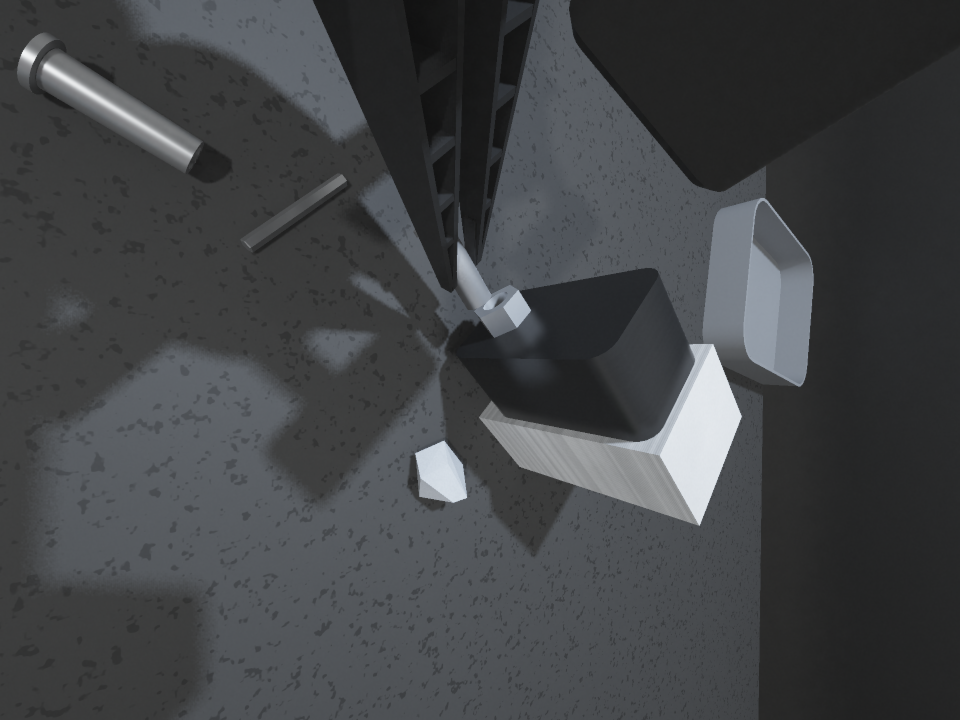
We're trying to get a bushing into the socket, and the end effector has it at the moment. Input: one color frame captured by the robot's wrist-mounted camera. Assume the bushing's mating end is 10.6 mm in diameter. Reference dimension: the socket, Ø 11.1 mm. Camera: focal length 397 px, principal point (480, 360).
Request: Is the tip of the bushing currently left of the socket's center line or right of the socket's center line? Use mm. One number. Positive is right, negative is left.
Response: -5.3
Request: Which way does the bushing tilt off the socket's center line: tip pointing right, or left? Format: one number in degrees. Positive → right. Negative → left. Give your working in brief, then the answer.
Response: Tip at (479, 301)
10 mm back along its center line: (465, 279)
If it were straight, that would be at (464, 280)
The difference has a component of 1.9 px right
At about 2.75 px/mm, that's 1.9 / 2.75 = 0.7 mm
Its back end leans asin(0.7 / 10) = 4° that way, so its tip points left
Answer: -4
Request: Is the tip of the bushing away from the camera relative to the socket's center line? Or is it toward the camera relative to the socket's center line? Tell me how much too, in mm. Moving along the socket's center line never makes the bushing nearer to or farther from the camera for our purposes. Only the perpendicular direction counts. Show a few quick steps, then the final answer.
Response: Tip at (479, 301), socket at (495, 301)
Gap along the axis ≈ 5.1 mm
Pushed straight in, it lands at (486, 312)
Its miss has a component of 3.9 px toward the camera
Scale that way ≈ 0.9 px/mm
Offset = 3.9 / 0.9 = 4.3 mm
Answer: Toward, 4.3 mm
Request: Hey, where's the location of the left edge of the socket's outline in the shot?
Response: (483, 309)
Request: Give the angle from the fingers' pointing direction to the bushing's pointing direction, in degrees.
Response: 40 deg
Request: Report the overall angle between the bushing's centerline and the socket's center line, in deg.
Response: 4 deg
